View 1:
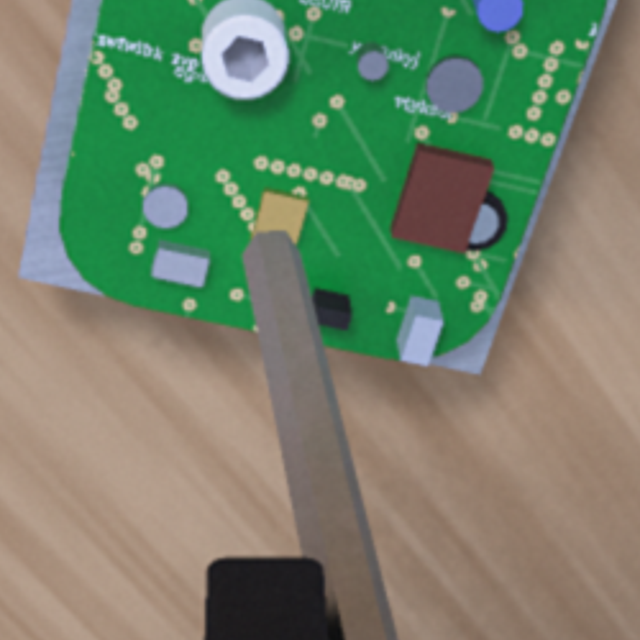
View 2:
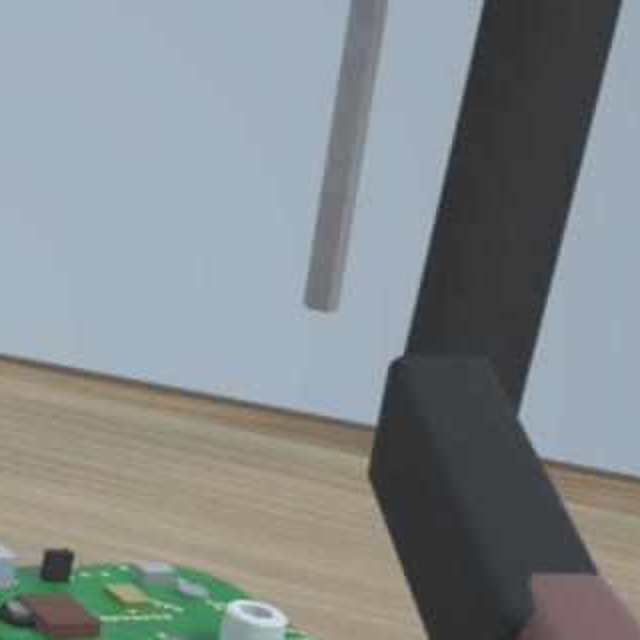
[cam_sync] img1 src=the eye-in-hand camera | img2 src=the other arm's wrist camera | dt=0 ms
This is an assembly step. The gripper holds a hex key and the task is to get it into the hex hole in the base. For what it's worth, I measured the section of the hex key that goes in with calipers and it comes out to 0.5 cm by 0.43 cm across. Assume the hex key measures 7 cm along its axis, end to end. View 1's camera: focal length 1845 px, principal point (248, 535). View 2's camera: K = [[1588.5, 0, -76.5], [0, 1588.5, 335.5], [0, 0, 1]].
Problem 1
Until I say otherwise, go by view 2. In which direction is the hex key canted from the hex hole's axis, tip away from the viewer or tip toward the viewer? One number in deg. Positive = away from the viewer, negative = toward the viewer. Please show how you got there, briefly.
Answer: If it were straight, the hex key would be seen about 81° from end-on
It's seen about 79° from end-on
Its rear end leans 81 - 79 = 2° toward the viewer, so its tip points away from the viewer
Answer: +2
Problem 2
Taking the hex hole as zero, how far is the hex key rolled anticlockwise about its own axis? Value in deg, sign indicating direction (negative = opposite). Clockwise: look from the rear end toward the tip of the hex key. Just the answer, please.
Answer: +14
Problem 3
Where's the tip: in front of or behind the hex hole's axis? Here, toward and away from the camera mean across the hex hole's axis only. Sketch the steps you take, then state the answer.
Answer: View 2: tip at (320, 308), hex hole at (256, 611)
View 1: tip at (270, 252), hex hole at (245, 59)
Let g be the gap along the axis, d the offset away from view 2's camera, and s the offset to the right in view 2
s ≈ -0.6 mm
In view 2 it looks 44.1 mm out along the axis: 0.94 g + 0.34 d = 44.1
In view 1 it looks 0.9 mm across the axis (right is positive): -0.86 d - 0.52 s = 0.9
Solving: g = 47.2 mm, d = -0.7 mm
Answer: In front
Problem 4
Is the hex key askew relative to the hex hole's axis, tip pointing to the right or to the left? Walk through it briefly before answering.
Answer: Tip at (320, 308)
30 mm back along its center line: (353, 99)
If it were straight, that would be at (366, 100)
The difference has a component of 12.8 px to the left
At about 7.39 px/mm, that's 12.8 / 7.39 = 1.7 mm
Its rear end leans asin(1.7 / 30) = 3° that way, so its tip points to the right
Answer: Right
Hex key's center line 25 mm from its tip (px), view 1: (305, 405)
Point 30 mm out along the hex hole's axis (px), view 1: (254, 171)
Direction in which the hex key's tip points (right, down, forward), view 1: [-0.09, -0.58, 0.81]
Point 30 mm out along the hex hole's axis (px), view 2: (299, 421)
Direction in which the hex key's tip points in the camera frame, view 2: [-0.10, 0.97, 0.24]
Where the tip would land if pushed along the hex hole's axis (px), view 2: (252, 612)
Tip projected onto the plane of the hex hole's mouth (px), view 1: (253, 59)
